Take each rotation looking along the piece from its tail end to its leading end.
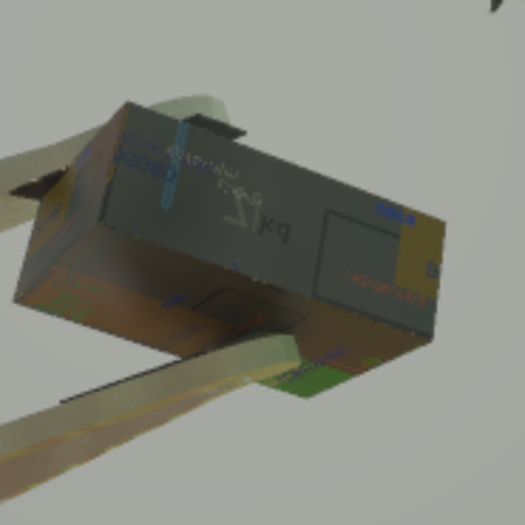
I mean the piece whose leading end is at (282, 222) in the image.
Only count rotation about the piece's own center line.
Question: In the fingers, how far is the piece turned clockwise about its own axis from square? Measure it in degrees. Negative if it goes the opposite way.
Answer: -28.8
